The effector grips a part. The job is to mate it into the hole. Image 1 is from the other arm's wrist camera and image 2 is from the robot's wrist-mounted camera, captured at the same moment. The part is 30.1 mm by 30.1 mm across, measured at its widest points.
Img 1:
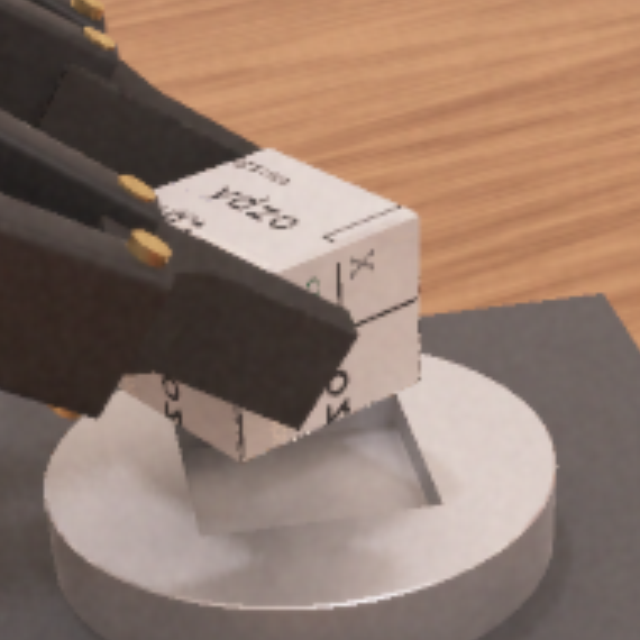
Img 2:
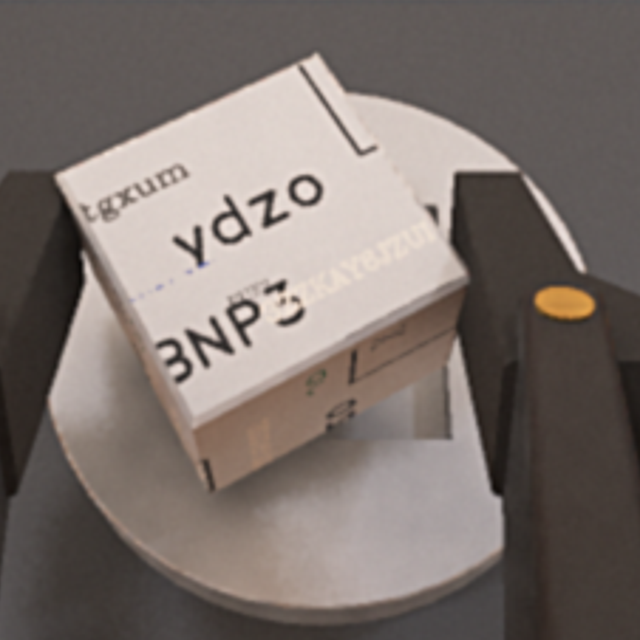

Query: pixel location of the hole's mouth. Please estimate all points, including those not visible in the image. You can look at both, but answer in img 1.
(302, 459)

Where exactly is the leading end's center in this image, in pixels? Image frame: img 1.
(261, 384)

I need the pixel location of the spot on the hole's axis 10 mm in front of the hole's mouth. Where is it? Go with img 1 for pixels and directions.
(298, 392)

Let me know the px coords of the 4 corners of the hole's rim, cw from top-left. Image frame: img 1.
(172, 417), (394, 388), (443, 504), (200, 537)

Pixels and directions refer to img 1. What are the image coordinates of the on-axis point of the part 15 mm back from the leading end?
(254, 279)

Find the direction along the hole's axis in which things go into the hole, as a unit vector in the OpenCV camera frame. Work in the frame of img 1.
[0.06, 0.76, 0.65]

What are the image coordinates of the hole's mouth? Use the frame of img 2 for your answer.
(316, 316)

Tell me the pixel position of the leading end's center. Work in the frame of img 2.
(266, 319)

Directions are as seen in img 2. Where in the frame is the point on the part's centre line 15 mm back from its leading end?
(262, 263)

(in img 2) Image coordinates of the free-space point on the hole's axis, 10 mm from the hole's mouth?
(317, 282)

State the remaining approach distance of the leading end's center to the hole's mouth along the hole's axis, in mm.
9 mm

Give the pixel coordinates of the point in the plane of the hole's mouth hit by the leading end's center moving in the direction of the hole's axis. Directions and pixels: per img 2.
(268, 347)

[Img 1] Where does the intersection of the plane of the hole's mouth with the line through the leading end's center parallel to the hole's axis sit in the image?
(265, 441)

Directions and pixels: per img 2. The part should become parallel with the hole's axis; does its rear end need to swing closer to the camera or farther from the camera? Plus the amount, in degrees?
0 degrees

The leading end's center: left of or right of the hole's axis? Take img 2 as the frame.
Left

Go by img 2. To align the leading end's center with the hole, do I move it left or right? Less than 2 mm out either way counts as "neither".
Right

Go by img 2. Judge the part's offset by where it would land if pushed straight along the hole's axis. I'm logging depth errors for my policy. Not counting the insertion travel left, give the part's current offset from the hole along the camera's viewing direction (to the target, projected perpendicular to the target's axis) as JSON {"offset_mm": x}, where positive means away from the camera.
{"offset_mm": -4}

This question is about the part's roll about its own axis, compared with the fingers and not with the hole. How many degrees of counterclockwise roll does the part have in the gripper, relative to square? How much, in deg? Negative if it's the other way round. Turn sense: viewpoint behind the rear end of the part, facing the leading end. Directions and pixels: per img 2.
29

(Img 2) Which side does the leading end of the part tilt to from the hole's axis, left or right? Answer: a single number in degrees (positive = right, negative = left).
0

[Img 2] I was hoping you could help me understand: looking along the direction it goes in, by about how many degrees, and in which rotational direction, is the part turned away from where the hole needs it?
29° counterclockwise

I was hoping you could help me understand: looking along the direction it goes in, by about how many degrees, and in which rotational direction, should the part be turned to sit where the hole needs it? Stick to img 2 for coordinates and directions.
29° clockwise

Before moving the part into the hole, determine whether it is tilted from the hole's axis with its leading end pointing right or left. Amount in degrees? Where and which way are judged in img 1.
0 degrees

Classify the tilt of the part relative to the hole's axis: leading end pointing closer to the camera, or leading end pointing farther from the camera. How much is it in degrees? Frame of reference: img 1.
0 degrees

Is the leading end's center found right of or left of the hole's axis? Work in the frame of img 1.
Left

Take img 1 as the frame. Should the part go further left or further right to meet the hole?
right
